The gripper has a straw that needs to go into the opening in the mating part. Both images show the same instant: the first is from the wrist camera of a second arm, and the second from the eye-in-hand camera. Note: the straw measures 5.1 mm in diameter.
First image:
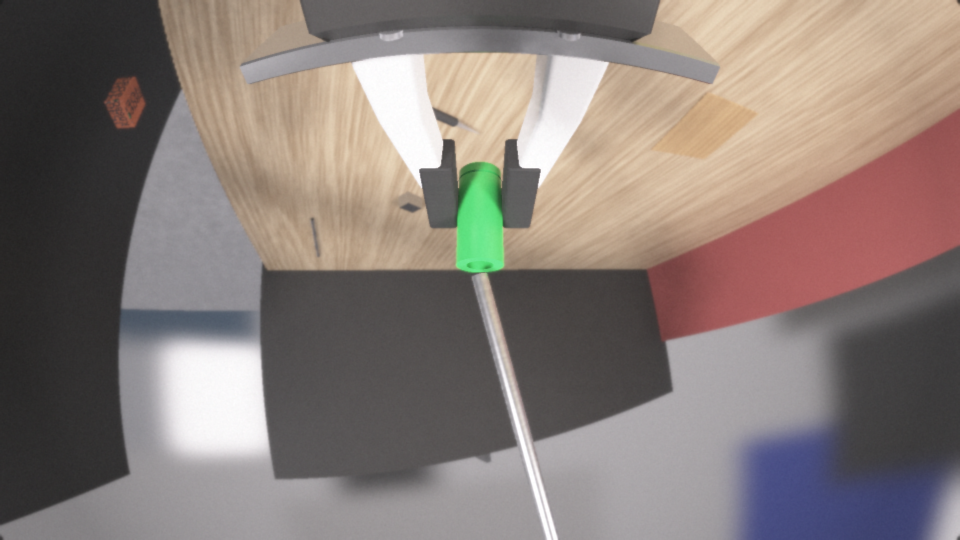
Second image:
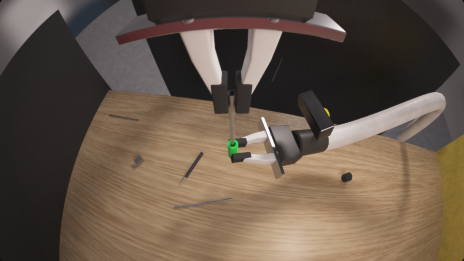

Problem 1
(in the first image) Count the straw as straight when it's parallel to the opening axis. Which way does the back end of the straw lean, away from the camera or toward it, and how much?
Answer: Away from the camera, 3 degrees.
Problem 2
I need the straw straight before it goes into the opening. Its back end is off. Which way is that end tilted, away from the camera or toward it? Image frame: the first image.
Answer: Away from the camera.
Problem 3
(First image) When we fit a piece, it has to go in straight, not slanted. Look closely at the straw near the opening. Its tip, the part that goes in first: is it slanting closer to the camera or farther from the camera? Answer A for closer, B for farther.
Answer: A
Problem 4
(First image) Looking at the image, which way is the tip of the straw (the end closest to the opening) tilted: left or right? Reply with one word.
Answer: left
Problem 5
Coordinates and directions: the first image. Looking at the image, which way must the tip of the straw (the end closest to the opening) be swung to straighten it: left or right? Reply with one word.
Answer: right
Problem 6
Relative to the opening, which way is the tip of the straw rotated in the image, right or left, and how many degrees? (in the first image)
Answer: Left, 15 degrees
